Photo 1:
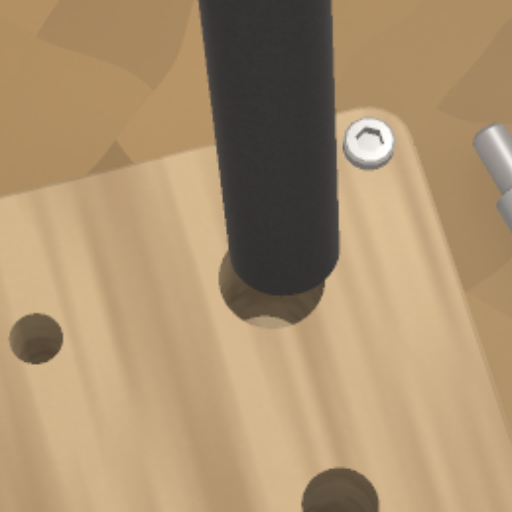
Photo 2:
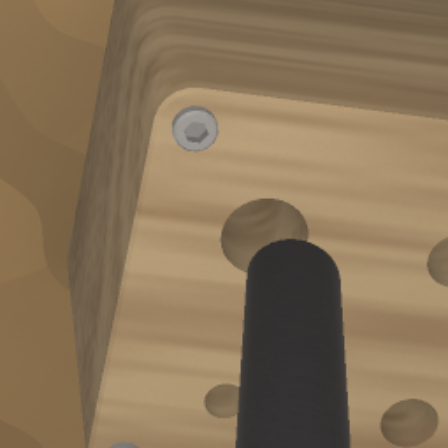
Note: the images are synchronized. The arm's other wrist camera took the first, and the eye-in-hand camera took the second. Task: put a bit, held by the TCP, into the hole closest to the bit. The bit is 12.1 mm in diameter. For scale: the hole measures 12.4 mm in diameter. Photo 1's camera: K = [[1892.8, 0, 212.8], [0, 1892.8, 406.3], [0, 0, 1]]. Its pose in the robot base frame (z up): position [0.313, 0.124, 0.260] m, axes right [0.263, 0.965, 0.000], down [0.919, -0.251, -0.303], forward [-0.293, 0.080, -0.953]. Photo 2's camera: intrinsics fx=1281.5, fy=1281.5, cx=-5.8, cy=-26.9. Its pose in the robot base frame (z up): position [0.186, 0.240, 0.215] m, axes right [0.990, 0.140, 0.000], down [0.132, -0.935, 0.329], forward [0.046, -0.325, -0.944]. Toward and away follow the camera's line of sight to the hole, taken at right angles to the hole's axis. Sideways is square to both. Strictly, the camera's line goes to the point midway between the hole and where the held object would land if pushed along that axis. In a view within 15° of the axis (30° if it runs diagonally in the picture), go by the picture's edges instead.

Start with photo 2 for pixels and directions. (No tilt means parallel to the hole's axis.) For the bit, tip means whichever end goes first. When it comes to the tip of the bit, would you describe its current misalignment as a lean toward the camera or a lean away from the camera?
Away
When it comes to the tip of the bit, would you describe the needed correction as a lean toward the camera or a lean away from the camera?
Toward
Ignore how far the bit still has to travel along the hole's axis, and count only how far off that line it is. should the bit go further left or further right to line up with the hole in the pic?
further left
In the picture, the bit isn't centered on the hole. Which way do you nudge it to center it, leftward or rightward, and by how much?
Leftward, 1.8 mm
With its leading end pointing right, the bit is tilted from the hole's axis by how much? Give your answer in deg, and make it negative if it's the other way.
11
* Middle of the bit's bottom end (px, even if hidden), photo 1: [284, 255]
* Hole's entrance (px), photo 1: [271, 278]
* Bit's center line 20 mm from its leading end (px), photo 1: [276, 144]
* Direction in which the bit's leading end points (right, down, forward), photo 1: [0.08, 0.49, 0.87]
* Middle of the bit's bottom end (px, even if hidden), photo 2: [293, 274]
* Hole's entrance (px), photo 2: [264, 237]
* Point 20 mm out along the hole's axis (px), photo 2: [295, 319]
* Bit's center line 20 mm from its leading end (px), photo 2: [293, 363]
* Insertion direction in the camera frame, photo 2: [0.00, -0.33, 0.94]
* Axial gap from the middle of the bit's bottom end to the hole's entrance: 10.4 mm
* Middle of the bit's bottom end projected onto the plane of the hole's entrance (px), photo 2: [276, 234]
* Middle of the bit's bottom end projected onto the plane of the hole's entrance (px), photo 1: [281, 289]
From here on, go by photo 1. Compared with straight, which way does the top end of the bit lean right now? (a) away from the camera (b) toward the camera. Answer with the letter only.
a
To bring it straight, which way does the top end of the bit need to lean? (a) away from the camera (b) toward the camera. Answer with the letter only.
b
